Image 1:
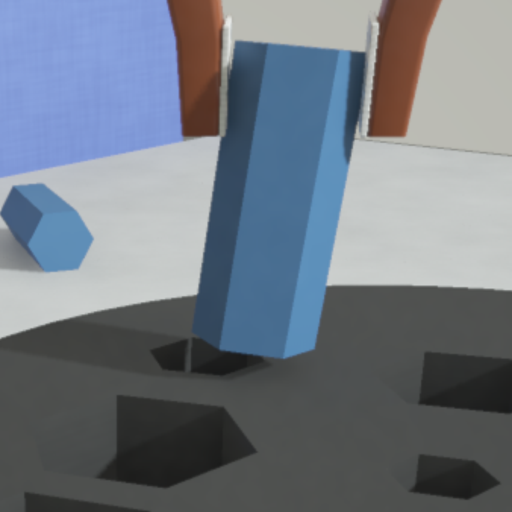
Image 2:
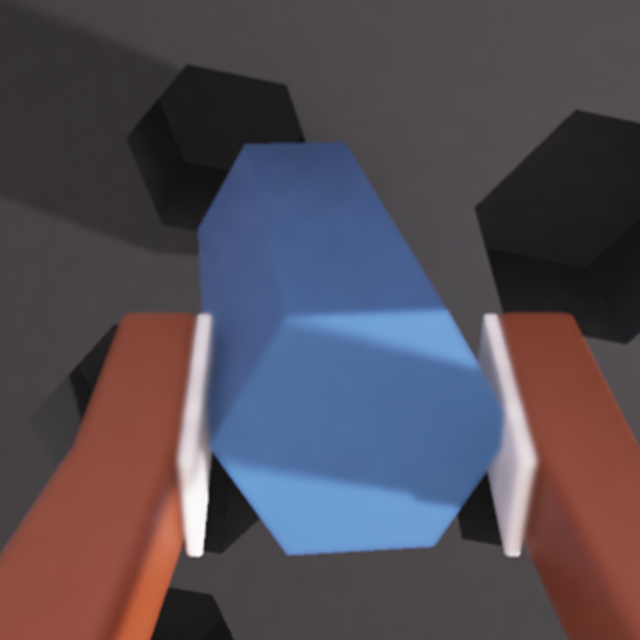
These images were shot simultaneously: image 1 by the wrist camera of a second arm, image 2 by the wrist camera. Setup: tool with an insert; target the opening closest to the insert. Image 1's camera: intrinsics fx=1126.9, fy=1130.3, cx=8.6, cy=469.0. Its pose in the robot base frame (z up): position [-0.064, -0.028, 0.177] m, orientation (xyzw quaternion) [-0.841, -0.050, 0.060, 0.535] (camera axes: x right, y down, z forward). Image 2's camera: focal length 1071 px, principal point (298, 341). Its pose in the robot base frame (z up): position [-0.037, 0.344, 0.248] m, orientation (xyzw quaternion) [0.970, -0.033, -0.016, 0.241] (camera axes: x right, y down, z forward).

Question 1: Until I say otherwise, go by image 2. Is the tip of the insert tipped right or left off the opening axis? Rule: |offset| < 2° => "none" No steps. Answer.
left
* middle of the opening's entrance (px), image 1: (206, 355)
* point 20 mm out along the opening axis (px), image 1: (208, 288)
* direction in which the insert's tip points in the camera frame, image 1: [-0.08, 0.92, 0.38]
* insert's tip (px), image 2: (295, 226)
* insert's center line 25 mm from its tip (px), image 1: (267, 249)

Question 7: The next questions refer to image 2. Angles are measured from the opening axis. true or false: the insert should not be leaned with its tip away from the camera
true

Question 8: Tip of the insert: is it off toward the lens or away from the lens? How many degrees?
Away from the lens, 5°
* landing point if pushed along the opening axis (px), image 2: (296, 209)

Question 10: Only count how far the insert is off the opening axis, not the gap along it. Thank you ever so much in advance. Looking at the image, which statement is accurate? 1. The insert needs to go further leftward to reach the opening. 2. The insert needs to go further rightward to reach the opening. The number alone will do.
1
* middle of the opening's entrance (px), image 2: (222, 157)

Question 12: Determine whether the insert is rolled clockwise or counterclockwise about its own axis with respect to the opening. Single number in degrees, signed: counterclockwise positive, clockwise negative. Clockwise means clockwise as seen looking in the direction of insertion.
11

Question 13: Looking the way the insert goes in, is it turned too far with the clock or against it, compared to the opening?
Against it
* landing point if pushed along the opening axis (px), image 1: (250, 368)

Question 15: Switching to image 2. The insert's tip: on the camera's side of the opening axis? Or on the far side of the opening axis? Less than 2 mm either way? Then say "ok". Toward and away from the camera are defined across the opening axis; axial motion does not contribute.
far side

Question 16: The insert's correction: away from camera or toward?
Toward the camera.
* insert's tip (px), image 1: (252, 340)
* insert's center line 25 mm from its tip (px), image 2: (311, 275)

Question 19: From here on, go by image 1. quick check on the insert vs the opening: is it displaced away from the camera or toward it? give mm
toward the camera, 10.1 mm

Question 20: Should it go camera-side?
No.
